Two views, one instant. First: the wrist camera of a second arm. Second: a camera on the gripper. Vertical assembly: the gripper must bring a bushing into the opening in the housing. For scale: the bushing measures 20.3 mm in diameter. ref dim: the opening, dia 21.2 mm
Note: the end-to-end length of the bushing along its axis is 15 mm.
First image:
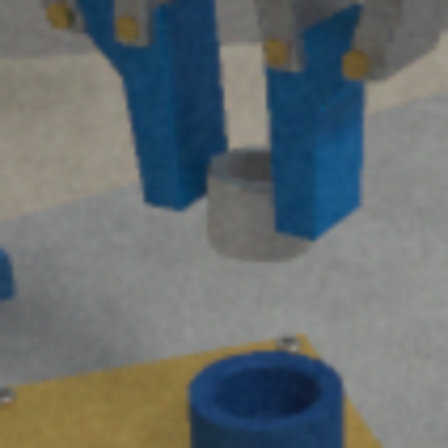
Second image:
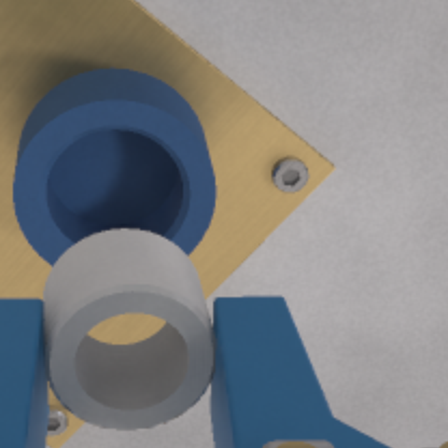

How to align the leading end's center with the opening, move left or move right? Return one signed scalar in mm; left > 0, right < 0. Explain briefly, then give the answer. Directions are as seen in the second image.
Leading end at (122, 300), opening at (114, 196)
Gap along the axis ≈ 33.2 mm
Pushed straight in, it lands at (116, 191)
Its miss has a component of 1.9 px right
Scale that way ≈ 6.53 px/mm
Offset = 1.9 / 6.53 = 0.3 mm
Final answer: +0.3

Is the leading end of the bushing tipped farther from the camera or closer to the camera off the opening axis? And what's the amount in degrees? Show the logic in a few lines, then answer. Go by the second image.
If it were straight, the bushing would be seen about 30° from end-on
It's seen about 30° from end-on
Its rear end leans 30 - 30 = 0°
Final answer: 0 degrees
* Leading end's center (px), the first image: (261, 237)
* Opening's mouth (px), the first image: (265, 389)
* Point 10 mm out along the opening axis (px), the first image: (263, 345)
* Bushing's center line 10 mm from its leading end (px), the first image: (261, 189)
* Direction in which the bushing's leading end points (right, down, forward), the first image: [-0.05, 0.84, 0.55]
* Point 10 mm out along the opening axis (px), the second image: (116, 225)
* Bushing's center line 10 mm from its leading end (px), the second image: (128, 341)
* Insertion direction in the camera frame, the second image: [-0.04, -0.47, 0.88]
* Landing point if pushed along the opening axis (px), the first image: (268, 387)

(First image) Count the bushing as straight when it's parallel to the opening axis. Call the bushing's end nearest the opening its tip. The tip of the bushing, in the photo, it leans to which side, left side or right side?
left

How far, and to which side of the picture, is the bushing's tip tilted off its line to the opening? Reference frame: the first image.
2° to the left
